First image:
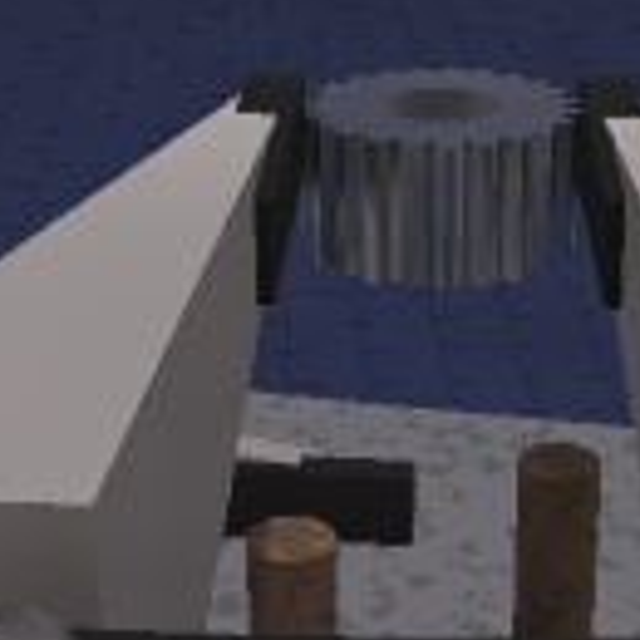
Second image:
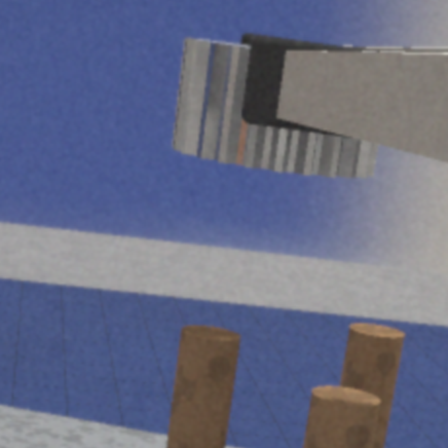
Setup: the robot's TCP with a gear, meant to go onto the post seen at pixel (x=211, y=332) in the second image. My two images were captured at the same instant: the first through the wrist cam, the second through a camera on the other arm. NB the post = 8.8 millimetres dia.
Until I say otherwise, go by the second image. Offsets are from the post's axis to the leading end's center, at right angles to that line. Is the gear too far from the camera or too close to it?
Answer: Too close to the camera, by 12.3 mm.
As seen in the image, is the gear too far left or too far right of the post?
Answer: Too far right
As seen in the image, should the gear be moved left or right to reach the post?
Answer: Left
